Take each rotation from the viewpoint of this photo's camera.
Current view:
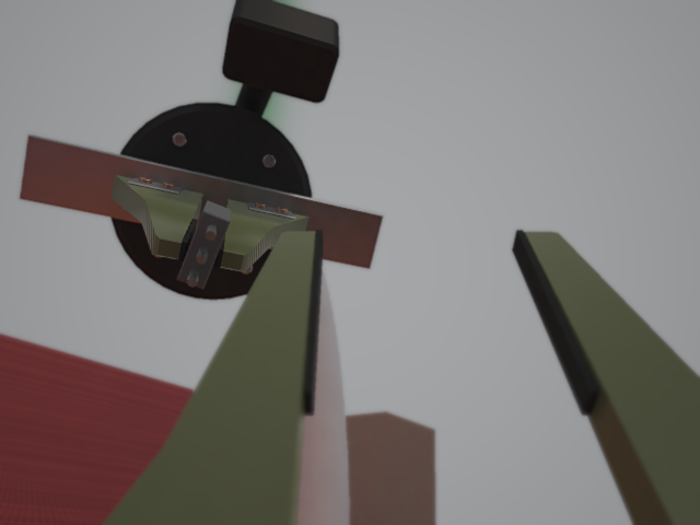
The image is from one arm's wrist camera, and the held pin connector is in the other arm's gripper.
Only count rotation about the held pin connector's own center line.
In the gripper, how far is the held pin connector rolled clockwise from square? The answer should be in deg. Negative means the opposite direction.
10
